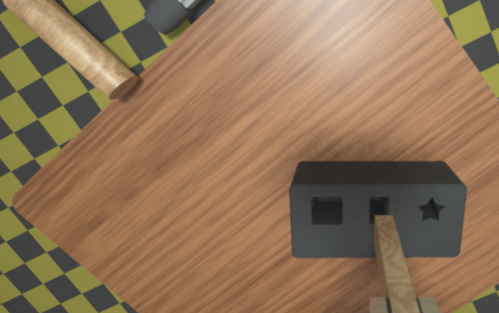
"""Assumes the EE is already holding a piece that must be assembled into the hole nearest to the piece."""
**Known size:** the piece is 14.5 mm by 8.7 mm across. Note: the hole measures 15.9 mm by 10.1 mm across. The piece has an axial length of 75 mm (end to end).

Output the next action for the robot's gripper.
It's lined up and straight, so push it straight in.
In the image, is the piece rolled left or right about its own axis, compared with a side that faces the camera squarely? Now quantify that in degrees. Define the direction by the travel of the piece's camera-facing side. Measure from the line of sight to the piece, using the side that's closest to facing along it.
13° right
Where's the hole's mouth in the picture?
[379, 210]
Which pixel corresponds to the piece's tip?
[383, 227]
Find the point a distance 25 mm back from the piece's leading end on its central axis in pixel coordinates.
[389, 259]
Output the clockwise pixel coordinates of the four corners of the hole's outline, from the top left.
[370, 197], [388, 197], [387, 223], [369, 223]
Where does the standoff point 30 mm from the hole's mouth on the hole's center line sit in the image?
[386, 241]
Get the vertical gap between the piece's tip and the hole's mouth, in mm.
18
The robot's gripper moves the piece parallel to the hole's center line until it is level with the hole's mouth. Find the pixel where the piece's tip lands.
[378, 210]
